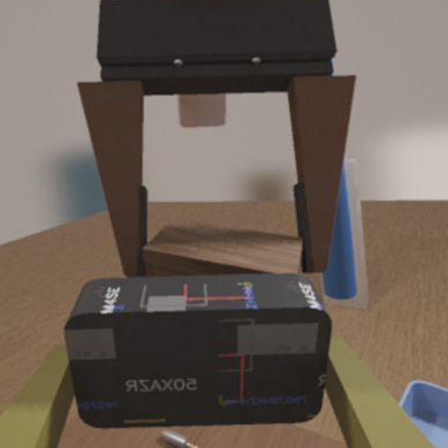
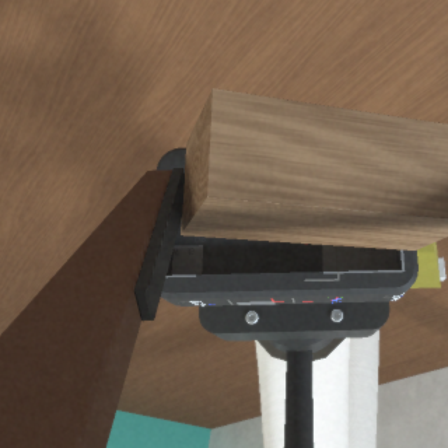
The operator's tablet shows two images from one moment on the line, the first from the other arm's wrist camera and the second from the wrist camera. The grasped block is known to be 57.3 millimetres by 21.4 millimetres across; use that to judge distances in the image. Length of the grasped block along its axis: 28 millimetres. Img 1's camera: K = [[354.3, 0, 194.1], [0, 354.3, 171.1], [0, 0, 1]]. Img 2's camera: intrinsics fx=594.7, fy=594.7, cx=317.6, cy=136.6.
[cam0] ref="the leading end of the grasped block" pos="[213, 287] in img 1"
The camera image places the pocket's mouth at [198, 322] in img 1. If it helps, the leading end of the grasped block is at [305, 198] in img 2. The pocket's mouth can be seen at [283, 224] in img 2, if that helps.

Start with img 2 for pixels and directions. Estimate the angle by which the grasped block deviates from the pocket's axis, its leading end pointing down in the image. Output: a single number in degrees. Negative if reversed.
+1.0
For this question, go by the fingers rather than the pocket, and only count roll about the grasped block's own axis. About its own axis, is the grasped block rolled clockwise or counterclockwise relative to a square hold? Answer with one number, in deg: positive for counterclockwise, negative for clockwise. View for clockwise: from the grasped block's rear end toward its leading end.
+0.1
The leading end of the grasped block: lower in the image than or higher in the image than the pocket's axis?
Higher
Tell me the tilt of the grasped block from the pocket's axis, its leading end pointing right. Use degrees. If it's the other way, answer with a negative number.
-21.1
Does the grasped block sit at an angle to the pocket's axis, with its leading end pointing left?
Yes
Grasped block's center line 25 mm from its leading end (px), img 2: [348, 162]
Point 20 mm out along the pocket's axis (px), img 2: [279, 202]
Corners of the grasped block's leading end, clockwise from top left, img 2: [186, 142], [407, 169], [415, 250], [180, 235]
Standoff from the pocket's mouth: 19.0 mm
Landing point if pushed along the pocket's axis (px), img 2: [306, 219]
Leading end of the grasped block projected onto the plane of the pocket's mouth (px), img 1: [217, 325]
